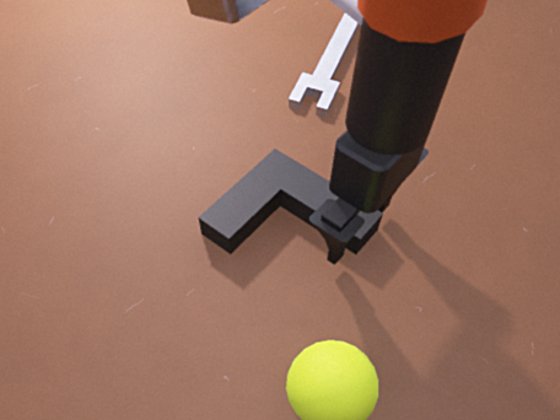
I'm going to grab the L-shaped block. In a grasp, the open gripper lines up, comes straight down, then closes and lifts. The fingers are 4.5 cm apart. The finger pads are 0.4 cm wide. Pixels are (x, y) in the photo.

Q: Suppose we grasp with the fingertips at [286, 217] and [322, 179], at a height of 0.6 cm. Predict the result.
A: It's held firmly, and lifts cleanly.
